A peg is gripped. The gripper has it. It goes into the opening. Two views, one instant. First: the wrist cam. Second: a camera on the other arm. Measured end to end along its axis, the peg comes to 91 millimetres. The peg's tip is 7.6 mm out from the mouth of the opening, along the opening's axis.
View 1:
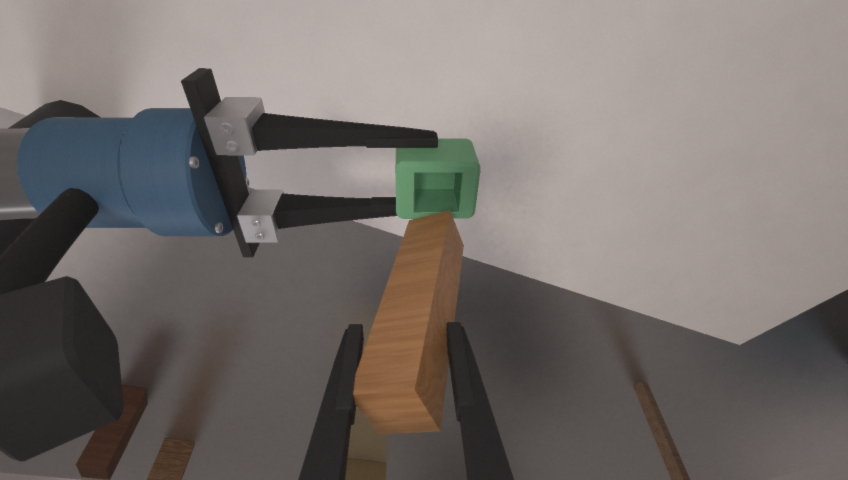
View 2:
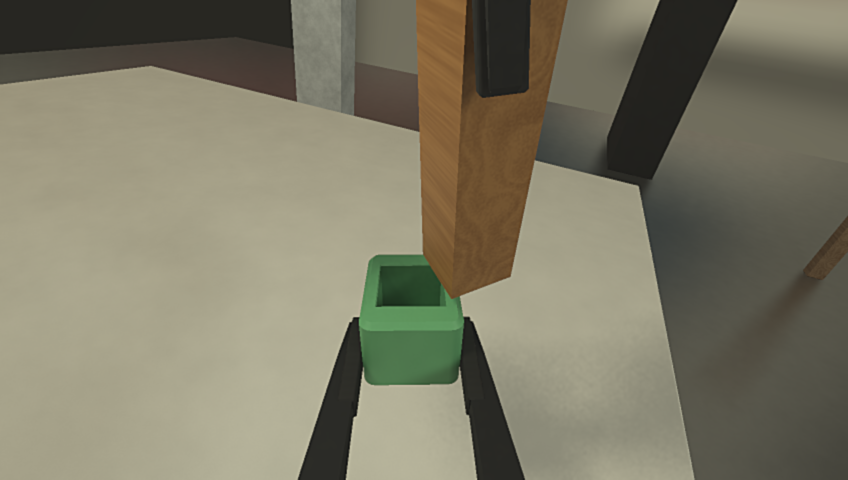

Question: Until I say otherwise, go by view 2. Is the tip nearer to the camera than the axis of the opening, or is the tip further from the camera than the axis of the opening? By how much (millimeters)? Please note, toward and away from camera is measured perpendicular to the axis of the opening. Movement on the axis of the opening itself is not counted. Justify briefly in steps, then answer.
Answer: View 2: tip at [465, 265], opening at [411, 283]
View 1: tip at [436, 232], opening at [437, 193]
Let g be the gap along the axis, d the offset away from view 2's camera, and s the offset to the right in view 2
s ≈ 17.1 mm
In view 2 it looks 5.9 mm out along the axis: 0.79 g + 0.62 d - 0.05 s = 5.9
In view 1 it looks -2.9 mm across the axis (right is positive): 0.97 d - 0.24 s = -2.9
Solving: g = 7.6 mm, d = 1.2 mm
=> further, 1.2 mm
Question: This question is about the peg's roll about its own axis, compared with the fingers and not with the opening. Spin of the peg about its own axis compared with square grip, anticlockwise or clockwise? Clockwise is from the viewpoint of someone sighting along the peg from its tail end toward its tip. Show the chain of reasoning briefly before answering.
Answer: Across its tip, its midline runs from [436, 275] to [493, 255]
Square in the fingers, that would run from [433, 266] to [497, 264]
So it's rolled about 22° anticlockwise
=> anticlockwise
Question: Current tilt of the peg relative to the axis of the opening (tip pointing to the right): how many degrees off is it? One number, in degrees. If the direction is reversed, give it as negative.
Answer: 1
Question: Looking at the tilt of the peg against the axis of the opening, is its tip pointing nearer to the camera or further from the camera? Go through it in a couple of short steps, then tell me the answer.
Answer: If it were straight, the peg would be seen about 55° from end-on
It's seen about 43° from end-on
Its tail end leans 55 - 43 = 12° nearer to the camera, so its tip points further from the camera
=> further
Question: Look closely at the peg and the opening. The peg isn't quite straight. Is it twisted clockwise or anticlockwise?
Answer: anticlockwise
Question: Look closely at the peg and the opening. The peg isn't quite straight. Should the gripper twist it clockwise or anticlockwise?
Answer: clockwise
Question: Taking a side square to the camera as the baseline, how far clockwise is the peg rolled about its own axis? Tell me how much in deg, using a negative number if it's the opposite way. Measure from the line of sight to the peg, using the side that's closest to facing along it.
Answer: -32
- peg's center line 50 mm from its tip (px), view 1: [419, 309]
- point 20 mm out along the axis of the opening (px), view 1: [441, 218]
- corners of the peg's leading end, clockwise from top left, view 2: [422, 254], [477, 235], [510, 276], [451, 299]
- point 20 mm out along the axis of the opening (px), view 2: [411, 231]
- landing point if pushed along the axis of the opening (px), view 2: [463, 284]
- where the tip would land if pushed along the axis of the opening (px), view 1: [435, 223]
